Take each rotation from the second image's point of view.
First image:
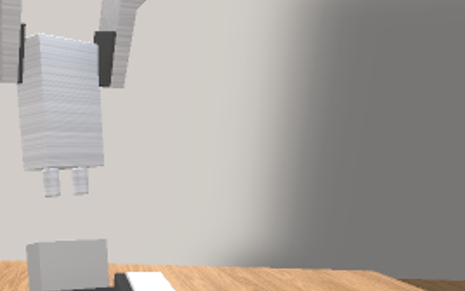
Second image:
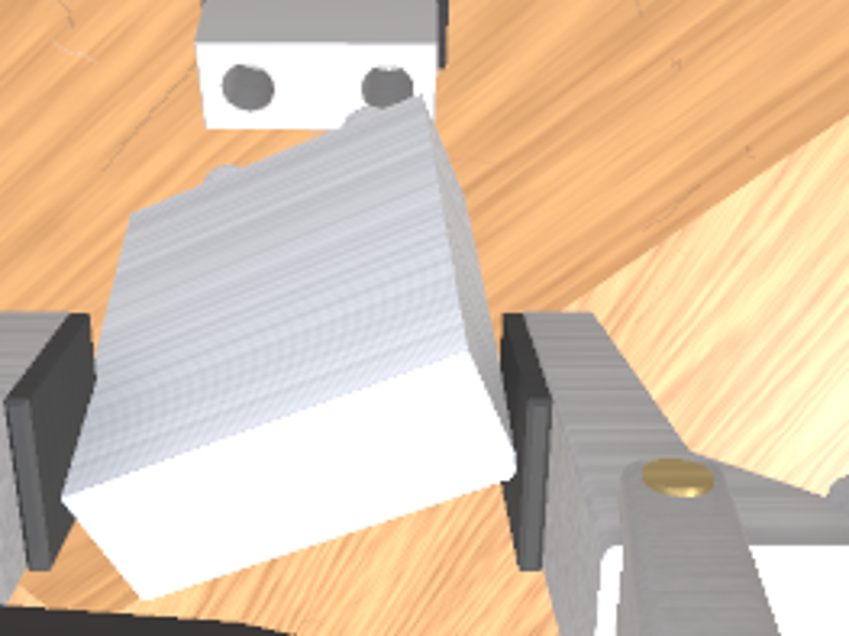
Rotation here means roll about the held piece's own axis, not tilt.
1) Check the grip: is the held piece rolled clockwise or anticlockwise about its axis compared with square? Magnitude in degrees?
Anticlockwise, 22.6 degrees
